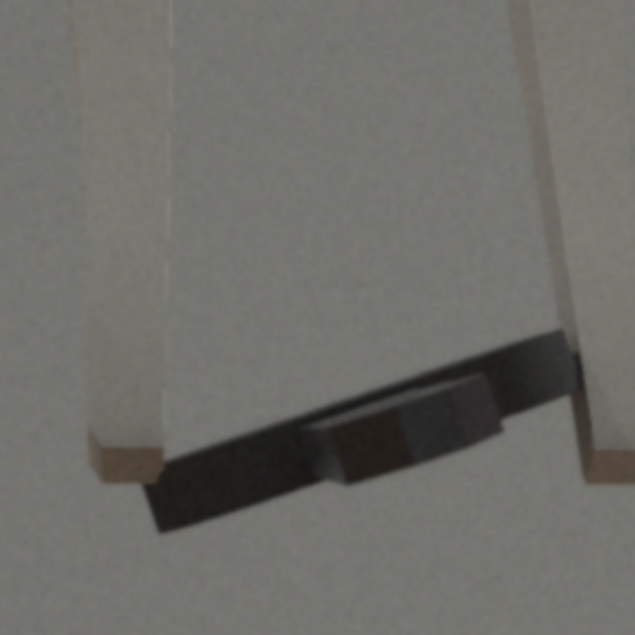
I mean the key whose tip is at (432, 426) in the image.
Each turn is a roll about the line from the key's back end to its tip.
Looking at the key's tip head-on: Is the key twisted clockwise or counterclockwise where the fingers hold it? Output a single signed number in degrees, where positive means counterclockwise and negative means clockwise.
19
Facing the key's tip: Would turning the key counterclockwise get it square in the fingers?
no
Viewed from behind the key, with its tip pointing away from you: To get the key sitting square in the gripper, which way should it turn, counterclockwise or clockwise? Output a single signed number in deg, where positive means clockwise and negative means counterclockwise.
-19
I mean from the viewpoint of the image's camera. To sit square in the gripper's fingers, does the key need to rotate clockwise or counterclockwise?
clockwise
